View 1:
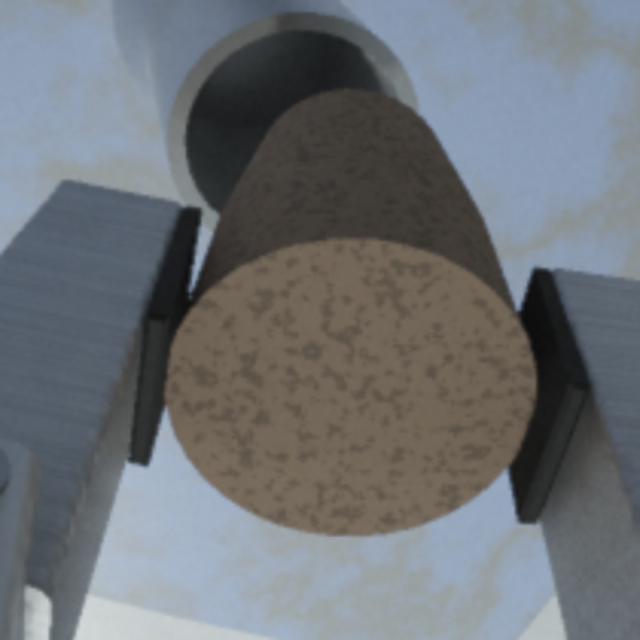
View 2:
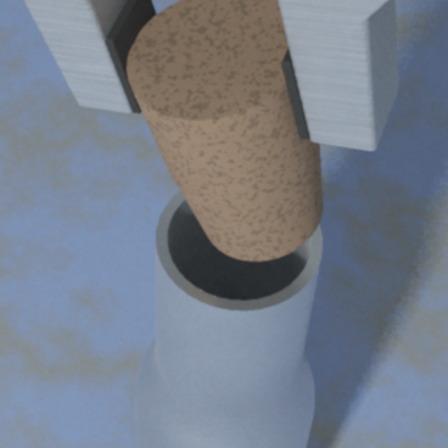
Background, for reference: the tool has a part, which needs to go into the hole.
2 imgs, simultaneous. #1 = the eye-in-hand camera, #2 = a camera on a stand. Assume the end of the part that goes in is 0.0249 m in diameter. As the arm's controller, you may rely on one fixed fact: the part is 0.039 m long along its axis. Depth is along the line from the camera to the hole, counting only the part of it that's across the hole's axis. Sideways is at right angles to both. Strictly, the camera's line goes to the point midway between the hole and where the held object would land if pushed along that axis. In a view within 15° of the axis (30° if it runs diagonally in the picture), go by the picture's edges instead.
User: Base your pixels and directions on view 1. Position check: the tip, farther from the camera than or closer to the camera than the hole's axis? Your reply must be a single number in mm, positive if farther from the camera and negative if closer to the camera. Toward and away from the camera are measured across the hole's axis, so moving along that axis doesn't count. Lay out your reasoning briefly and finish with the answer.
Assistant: View 1: tip at (351, 181), hole at (296, 138)
View 2: tip at (262, 210), hole at (239, 238)
Let g be the gap along the axis, d the offset away from view 1's camera, and s the offset to the right in view 1
s ≈ 2.7 mm
In view 1 it looks 6.7 mm out along the axis: 0.4 g + 0.92 d - 0.03 s = 6.7
In view 2 it looks 5.0 mm out along the axis: 0.56 g - 0.76 d + 0.33 s = 5.0
Solving: g = 10.9 mm, d = 2.6 mm
=> 2.6
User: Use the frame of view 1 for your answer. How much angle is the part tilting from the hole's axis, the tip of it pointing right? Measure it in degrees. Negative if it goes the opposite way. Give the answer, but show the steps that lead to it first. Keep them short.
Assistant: Tip at (351, 181)
30 mm back along its center line: (350, 334)
If it were straight, that would be at (444, 325)
The difference has a component of 84.4 px left
At about 12.74 px/mm, that's 84.4 / 12.74 = 6.6 mm
Its tail end leans asin(6.6 / 30) = 13° that way, so its tip points right
=> 13
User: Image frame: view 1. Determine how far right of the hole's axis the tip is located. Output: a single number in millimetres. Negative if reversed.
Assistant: 2.7
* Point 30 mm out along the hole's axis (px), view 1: (364, 257)
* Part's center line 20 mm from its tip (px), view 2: (239, 135)
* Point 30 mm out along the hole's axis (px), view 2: (248, 131)
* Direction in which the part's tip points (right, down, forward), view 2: [0.25, 0.63, 0.74]
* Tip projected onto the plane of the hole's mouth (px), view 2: (258, 247)
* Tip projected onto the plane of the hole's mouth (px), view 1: (327, 144)
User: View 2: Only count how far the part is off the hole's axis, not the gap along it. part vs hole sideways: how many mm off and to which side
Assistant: 3.5 mm, right
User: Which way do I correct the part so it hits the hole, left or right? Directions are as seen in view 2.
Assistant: left
